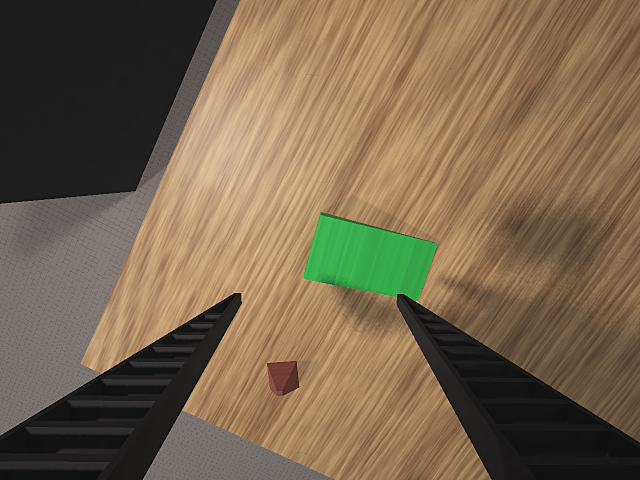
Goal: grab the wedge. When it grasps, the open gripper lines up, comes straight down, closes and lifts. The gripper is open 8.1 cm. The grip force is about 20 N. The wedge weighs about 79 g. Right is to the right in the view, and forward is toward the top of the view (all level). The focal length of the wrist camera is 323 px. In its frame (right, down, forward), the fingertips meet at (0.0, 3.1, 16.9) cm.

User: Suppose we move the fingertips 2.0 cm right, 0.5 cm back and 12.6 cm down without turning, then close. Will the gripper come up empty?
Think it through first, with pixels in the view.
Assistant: Open fingertips: (296, 251) and (386, 252)
Their height above the table: 0.6 cm
Way in: a finger hits the wedge at (387, 250).
Answer: Yes.

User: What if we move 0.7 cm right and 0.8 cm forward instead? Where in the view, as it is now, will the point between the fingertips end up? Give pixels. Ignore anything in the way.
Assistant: (332, 284)

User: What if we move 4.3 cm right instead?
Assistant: (401, 298)
